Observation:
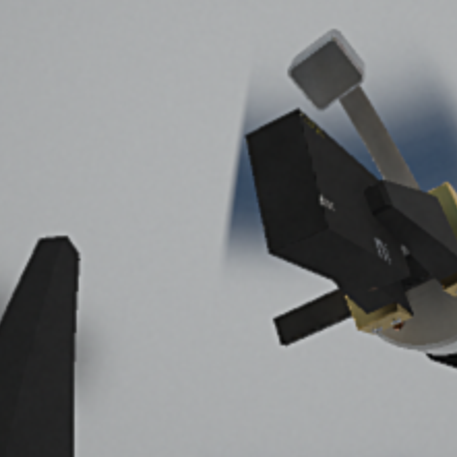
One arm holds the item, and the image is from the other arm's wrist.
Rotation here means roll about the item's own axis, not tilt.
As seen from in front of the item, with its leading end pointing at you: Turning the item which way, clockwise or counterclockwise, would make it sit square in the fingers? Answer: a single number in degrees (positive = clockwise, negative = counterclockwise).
-4.9
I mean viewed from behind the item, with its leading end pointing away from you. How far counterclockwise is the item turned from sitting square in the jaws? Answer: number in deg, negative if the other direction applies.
4.9
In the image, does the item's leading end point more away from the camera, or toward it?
toward
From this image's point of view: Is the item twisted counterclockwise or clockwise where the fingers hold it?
clockwise
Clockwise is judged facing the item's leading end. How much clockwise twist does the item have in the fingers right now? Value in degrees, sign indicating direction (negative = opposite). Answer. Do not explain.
4.9
